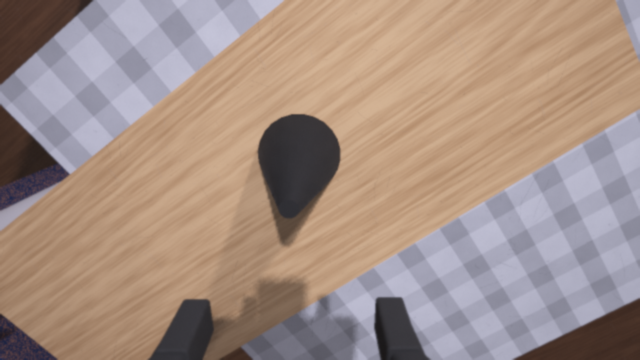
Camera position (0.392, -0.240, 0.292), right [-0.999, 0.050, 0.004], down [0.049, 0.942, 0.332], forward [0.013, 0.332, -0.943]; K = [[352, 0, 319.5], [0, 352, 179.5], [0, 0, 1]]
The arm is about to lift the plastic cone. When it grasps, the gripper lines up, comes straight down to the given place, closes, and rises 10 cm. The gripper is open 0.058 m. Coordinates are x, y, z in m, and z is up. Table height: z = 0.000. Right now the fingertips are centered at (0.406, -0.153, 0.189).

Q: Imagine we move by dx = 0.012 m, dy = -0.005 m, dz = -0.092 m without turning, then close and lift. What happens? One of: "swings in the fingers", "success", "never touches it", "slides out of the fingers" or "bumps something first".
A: success

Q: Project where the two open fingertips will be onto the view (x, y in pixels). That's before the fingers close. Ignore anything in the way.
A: (235, 203) and (331, 202)

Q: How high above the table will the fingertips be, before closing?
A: 0.097 m
